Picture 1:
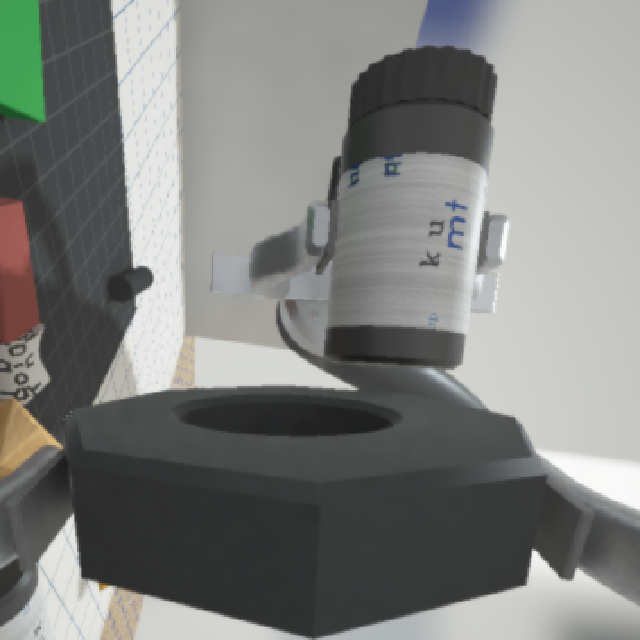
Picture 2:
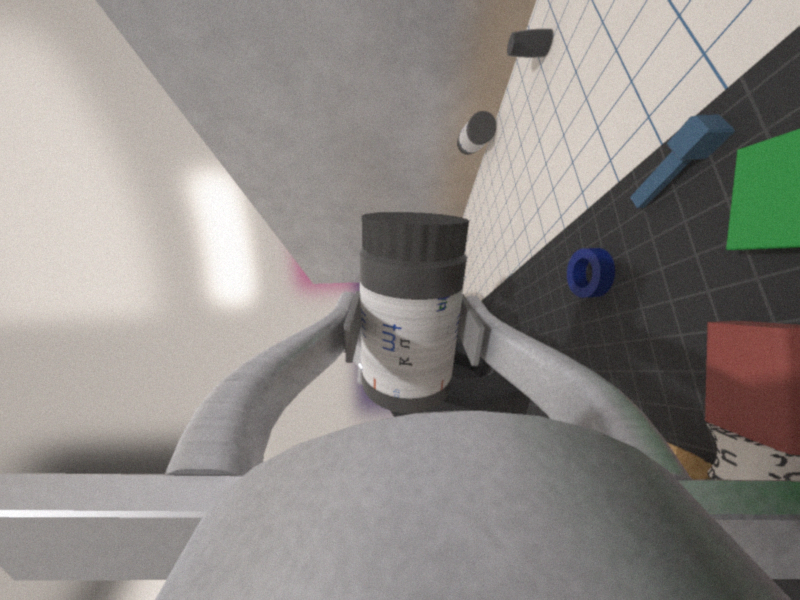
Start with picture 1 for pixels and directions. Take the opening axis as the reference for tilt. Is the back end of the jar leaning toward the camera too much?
No

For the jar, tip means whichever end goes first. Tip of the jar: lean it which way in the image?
Right

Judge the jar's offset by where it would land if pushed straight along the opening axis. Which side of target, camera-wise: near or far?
Far.

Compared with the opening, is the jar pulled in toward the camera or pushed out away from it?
Pushed out

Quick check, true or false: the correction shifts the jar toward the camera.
True

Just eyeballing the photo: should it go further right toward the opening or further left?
It should go further left.
